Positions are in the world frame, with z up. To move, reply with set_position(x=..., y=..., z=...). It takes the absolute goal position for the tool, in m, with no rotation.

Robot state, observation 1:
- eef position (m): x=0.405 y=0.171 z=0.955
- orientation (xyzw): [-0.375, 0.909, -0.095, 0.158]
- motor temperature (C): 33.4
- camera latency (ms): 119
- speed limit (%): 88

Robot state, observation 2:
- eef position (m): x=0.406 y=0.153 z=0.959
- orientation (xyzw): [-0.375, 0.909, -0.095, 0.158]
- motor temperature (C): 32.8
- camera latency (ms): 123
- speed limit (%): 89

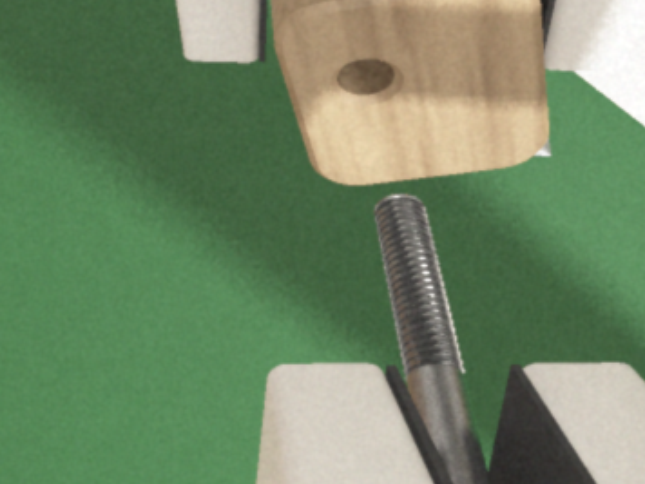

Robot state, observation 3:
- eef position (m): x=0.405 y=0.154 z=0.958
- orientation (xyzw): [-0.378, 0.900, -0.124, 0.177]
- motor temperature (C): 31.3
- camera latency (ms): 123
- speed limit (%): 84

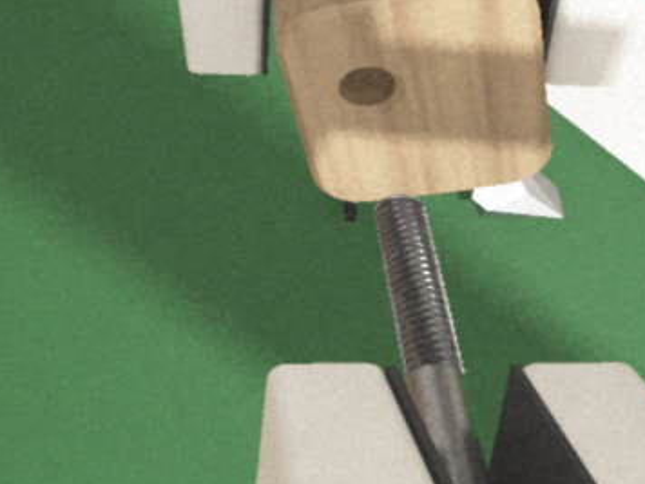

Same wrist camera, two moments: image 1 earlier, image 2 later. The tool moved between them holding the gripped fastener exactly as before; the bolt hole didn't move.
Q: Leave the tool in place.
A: set_position(x=0.405, y=0.154, z=0.958)
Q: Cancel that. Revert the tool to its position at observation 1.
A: set_position(x=0.405, y=0.171, z=0.955)
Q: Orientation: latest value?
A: [-0.378, 0.900, -0.124, 0.177]
